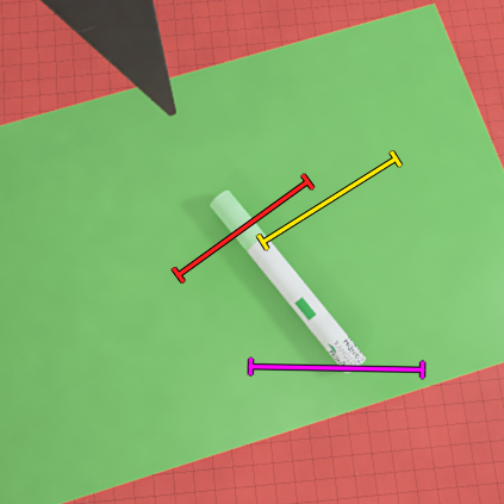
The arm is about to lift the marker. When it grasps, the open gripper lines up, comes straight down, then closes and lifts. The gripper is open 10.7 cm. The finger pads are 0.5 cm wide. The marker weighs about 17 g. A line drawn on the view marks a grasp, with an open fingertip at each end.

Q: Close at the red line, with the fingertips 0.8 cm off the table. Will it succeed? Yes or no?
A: Yes
